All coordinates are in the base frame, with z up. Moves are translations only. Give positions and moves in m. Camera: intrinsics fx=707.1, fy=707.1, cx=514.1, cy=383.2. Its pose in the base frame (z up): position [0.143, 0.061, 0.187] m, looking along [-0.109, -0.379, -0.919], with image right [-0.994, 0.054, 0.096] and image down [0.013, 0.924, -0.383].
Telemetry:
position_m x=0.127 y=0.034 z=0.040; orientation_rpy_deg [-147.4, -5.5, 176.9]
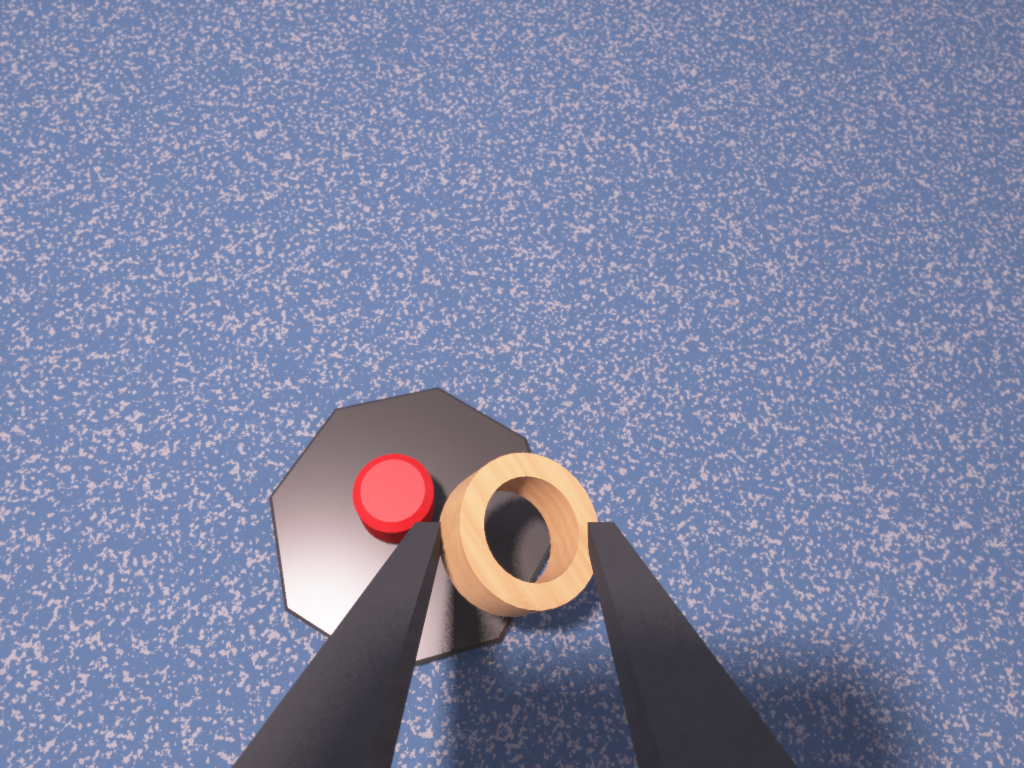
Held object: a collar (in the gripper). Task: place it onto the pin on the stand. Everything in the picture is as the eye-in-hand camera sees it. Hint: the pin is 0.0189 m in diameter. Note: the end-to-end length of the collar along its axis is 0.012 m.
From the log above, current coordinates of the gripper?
x=0.127 y=0.034 z=0.040
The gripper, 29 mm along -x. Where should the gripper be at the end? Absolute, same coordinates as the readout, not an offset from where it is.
x=0.098 y=0.034 z=0.040
